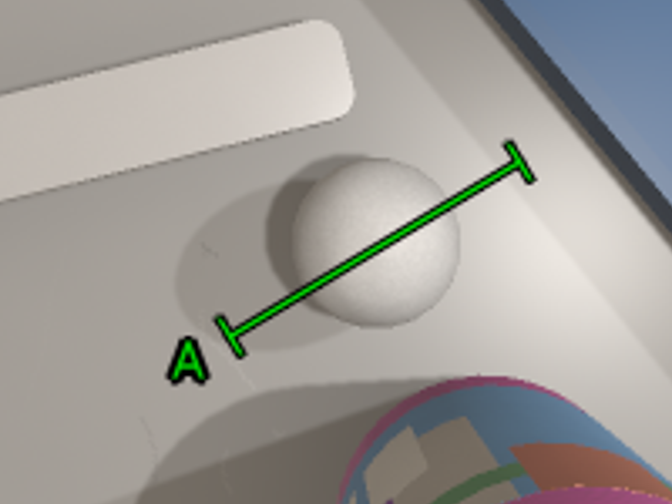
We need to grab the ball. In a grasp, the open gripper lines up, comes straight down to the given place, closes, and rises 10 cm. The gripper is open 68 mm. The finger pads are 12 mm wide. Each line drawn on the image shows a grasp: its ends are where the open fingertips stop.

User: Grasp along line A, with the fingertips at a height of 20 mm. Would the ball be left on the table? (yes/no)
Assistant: no
